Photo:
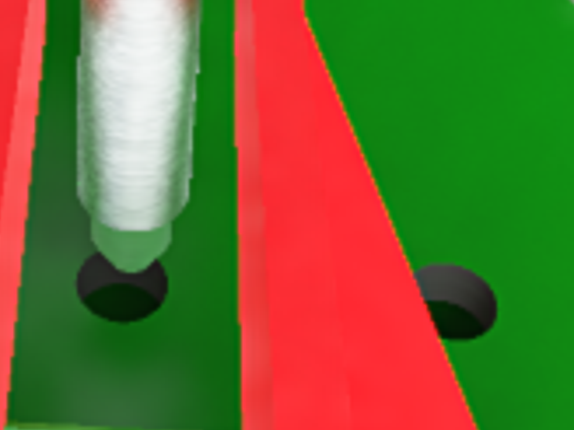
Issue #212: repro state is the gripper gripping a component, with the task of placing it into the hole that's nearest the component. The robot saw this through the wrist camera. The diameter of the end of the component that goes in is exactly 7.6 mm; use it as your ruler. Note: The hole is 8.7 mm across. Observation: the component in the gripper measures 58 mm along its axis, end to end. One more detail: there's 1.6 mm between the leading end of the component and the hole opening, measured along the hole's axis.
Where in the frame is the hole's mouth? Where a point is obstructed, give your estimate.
[122, 283]
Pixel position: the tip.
[130, 254]
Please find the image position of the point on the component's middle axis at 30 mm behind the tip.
[140, 19]
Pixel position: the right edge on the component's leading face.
[152, 255]
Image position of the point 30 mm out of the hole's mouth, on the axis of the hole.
[130, 49]
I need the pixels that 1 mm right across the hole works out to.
10.7
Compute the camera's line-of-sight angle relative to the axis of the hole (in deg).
38°
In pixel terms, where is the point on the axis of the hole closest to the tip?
[122, 272]
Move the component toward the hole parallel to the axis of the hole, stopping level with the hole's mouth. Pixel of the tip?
[130, 265]
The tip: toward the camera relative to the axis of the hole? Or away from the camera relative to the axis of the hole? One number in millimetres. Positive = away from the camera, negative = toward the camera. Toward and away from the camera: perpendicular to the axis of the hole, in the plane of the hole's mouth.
2.1
